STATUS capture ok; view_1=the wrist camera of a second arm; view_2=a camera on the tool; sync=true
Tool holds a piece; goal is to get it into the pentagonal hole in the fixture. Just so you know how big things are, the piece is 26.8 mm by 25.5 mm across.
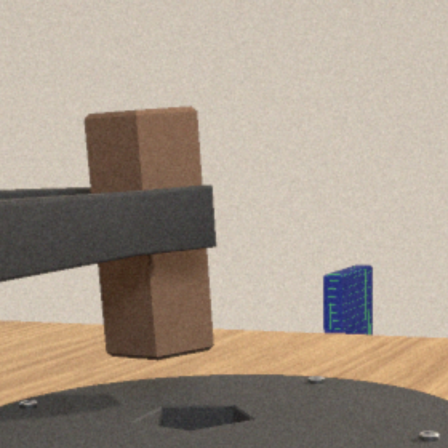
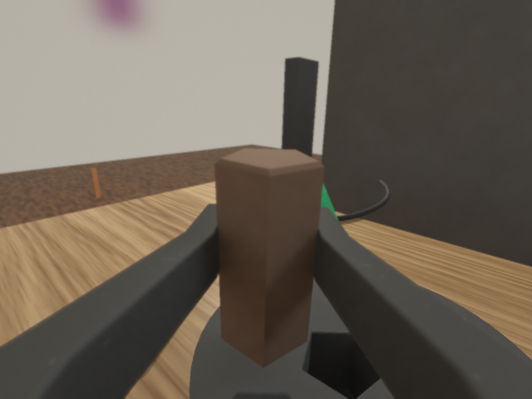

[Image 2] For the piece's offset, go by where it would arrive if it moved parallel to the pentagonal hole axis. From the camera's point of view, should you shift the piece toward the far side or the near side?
The far side

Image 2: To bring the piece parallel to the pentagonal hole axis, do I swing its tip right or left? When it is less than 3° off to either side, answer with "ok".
ok

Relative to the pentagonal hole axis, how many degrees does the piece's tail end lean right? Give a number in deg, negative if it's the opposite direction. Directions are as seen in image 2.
1

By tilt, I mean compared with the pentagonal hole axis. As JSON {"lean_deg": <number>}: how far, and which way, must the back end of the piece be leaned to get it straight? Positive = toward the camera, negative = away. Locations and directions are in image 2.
{"lean_deg": -2}

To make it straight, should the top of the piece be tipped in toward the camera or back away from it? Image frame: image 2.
It should be tipped 2 degrees back away from the camera.

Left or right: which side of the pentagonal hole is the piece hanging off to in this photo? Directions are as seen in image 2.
left

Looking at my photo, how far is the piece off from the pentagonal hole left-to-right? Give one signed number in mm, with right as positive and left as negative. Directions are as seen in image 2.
-26.1 mm
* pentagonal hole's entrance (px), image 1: (194, 416)
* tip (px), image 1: (161, 350)
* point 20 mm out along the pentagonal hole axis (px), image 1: (191, 330)
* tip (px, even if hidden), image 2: (264, 332)
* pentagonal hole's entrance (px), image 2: (341, 358)
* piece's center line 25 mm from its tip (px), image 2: (266, 266)
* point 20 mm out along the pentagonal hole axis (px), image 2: (348, 310)
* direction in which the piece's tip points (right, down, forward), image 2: [-0.03, 0.94, 0.35]
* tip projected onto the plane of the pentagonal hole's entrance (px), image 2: (263, 359)
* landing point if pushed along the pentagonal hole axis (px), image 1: (163, 395)
